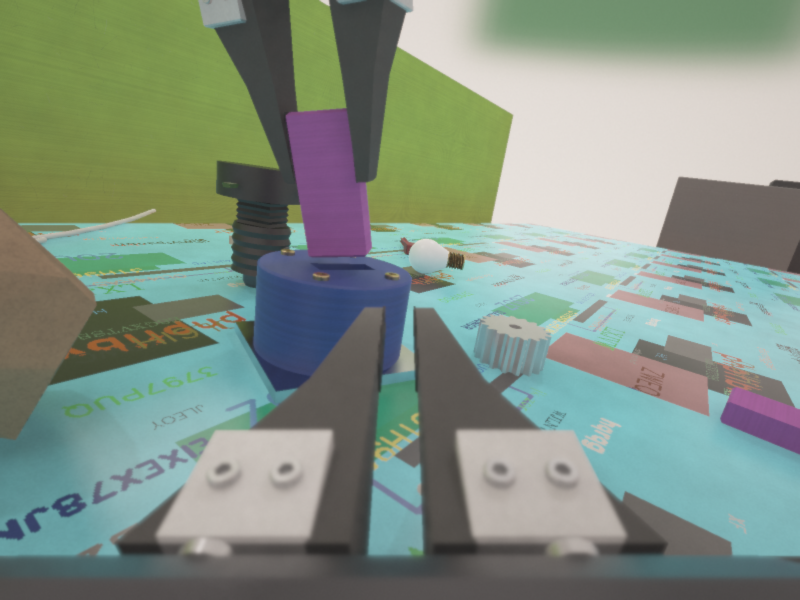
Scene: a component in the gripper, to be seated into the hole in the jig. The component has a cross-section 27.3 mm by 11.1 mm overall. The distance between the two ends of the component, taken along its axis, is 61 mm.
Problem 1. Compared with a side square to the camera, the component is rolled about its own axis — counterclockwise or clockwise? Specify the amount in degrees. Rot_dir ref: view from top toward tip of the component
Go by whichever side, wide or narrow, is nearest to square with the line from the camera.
19° clockwise
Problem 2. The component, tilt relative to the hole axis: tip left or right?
right
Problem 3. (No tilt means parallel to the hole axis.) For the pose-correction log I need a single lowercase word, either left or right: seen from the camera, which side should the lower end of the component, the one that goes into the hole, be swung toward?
left
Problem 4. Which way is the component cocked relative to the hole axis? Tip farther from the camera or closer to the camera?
farther
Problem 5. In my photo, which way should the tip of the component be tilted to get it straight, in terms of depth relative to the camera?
Toward the camera
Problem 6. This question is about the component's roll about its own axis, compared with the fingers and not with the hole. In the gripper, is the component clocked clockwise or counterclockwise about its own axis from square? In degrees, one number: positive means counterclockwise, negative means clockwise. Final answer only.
11
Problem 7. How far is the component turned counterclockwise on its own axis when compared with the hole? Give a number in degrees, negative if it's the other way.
-41
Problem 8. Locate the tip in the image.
(341, 254)
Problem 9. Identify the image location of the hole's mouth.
(343, 266)
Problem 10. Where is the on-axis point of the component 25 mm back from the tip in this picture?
(334, 199)
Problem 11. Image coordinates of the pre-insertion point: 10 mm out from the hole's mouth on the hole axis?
(346, 245)
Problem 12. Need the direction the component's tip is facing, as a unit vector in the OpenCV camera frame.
[0.06, 0.92, 0.39]
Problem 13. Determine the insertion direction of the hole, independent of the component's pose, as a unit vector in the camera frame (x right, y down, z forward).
[-0.15, 0.95, 0.28]
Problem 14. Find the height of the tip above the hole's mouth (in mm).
5
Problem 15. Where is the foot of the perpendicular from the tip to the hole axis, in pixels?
(344, 255)
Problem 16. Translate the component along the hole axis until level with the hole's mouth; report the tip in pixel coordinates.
(340, 265)
